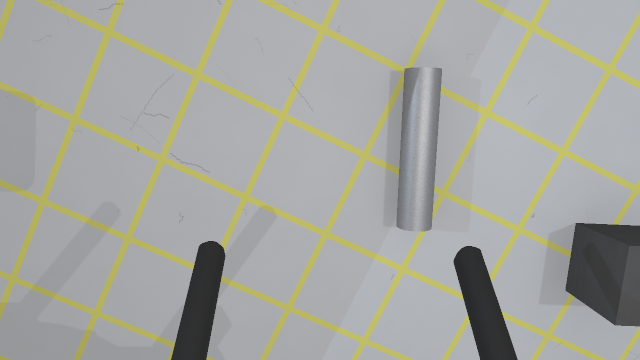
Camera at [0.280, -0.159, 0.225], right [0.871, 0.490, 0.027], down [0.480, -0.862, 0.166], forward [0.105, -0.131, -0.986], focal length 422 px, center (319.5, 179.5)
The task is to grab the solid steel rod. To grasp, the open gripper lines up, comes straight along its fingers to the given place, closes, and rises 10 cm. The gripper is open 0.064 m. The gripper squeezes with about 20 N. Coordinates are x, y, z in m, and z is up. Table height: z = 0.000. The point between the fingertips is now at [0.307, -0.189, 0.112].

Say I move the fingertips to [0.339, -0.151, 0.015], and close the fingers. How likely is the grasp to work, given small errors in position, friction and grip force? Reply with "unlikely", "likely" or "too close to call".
too close to call
